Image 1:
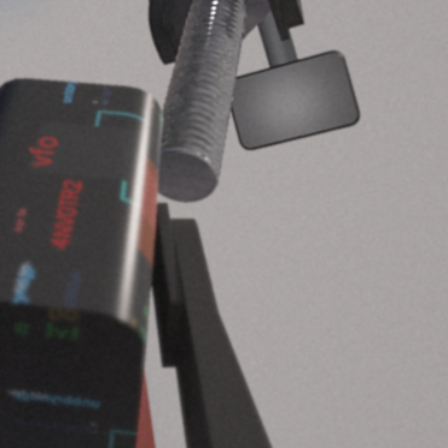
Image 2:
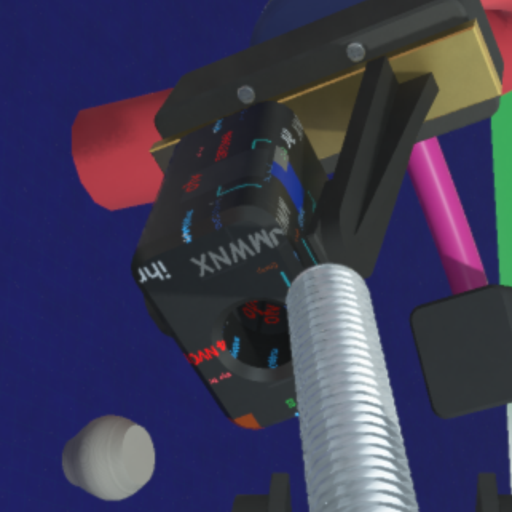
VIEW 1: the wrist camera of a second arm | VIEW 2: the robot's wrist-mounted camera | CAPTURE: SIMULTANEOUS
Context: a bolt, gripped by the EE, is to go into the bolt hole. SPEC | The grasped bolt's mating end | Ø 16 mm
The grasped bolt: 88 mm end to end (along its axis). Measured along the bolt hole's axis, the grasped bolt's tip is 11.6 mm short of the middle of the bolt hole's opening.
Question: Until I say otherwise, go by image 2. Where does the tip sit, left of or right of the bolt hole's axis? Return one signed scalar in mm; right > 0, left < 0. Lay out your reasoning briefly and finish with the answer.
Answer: Tip at [327, 298], bolt hole at [262, 340]
Gap along the axis ≈ 11.6 mm
Pushed straight in, it lands at [330, 267]
Its miss has a component of 58.2 px right
Scale that way ≈ 5.01 px/mm
Offset = 58.2 / 5.01 = 11.6 mm
So: 11.6
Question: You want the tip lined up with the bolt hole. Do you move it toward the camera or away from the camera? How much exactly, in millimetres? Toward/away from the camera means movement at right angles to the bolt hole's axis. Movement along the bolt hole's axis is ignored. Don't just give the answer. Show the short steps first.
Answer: Image 2: tip at [327, 298], bolt hole at [262, 340]
Image 1: tip at [181, 178], bolt hole at [82, 167]
Let g be the gap along the axis, d the offset away from image 2's camera, and s the offset to the right in image 2
s ≈ 11.6 mm
In image 2 it looks -9.9 mm out along the axis: 0.56 g + 0.83 d - 0.04 s = -9.9
In image 1 it looks 21.3 mm across the axis (right is positive): -0.65 d + 0.76 s = 21.3
Solving: g = 11.6 mm, d = -19.2 mm
So: Away, 19.2 mm
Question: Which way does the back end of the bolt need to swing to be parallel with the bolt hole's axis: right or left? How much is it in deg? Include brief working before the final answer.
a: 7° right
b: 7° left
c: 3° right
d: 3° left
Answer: Tip at [327, 298]
50 mm back along its center line: [356, 471]
If it were straight, that would be at [313, 470]
The difference has a component of 43.3 px right
At about 6.64 px/mm, that's 43.3 / 6.64 = 6.5 mm
Its back end leans asin(6.5 / 50) = 7° that way, so its tip points left
So: b
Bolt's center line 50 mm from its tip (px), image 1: [209, 51]
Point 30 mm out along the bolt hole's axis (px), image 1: [98, 86]
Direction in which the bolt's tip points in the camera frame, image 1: [-0.26, 0.62, -0.74]
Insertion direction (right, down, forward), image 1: [-0.15, 0.59, -0.79]
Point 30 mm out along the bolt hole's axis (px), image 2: [247, 430]
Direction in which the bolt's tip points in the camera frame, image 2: [-0.15, -0.60, 0.79]
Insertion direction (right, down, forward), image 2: [-0.02, -0.59, 0.80]
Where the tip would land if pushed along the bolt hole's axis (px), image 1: [180, 213]
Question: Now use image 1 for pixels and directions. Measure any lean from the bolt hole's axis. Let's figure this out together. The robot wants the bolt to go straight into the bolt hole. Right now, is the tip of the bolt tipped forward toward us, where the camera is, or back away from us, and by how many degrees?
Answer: Back away from us, 4 degrees.
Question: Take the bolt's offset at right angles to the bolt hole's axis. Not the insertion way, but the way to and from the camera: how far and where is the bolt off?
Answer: 9.1 mm too far from the camera
